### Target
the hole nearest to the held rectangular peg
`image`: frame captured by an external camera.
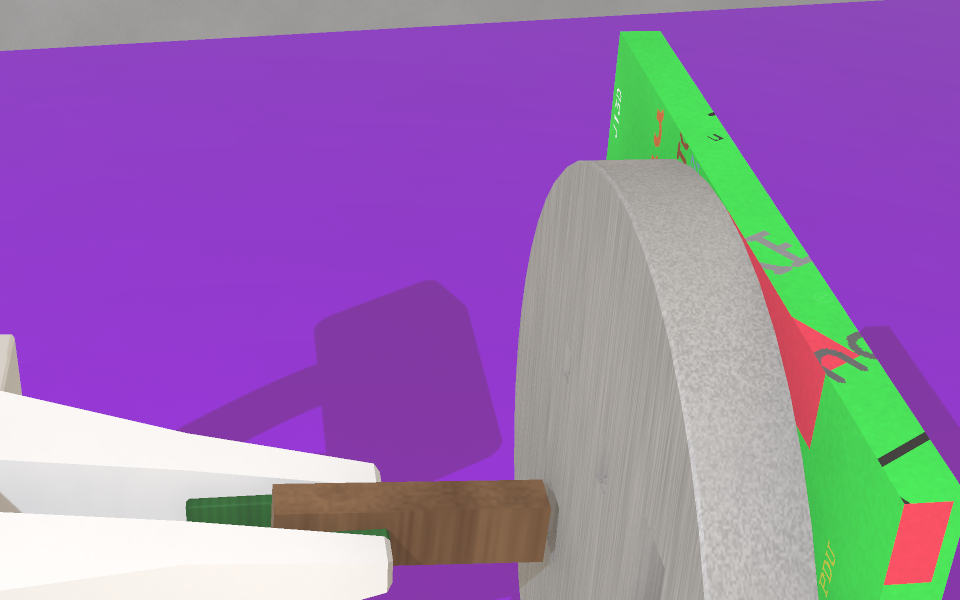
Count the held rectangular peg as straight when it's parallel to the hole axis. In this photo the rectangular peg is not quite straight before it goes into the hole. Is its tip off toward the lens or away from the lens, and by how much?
Away from the lens, 1.7°
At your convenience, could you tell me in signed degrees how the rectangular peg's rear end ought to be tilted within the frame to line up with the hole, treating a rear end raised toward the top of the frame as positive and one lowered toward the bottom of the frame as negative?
-2.0°
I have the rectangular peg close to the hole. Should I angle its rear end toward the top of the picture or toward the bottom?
Bottom
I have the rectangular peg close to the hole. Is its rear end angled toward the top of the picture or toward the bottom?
Top
